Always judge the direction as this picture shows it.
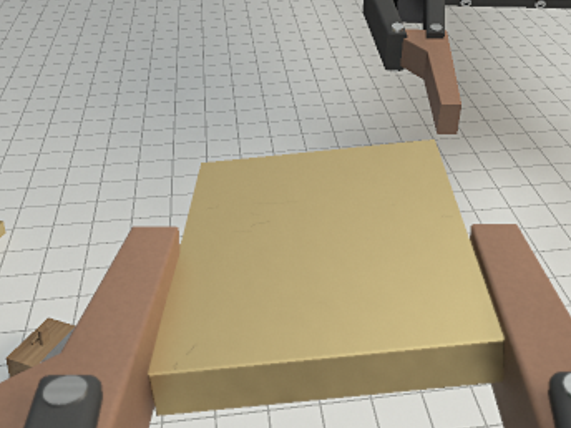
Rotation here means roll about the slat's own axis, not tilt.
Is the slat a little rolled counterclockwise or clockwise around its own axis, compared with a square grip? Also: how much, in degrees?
5° counterclockwise
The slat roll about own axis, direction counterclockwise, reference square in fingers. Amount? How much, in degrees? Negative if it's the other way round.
5
